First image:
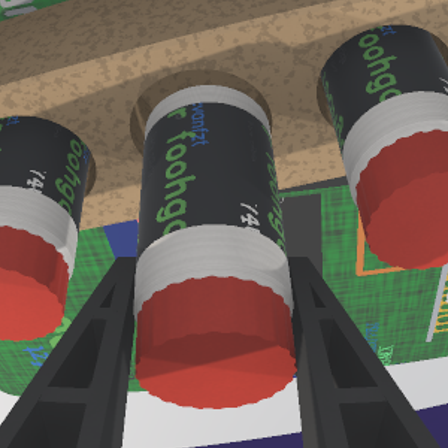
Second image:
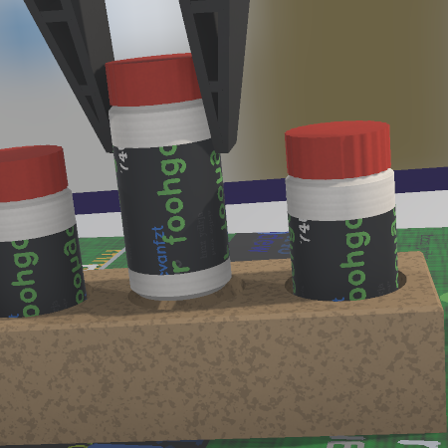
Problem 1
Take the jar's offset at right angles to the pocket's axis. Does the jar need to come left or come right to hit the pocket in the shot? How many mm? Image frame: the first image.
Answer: Left, 2 mm

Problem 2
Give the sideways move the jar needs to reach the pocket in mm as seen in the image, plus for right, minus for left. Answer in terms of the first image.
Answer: -2 mm

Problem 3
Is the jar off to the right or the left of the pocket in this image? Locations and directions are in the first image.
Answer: The right
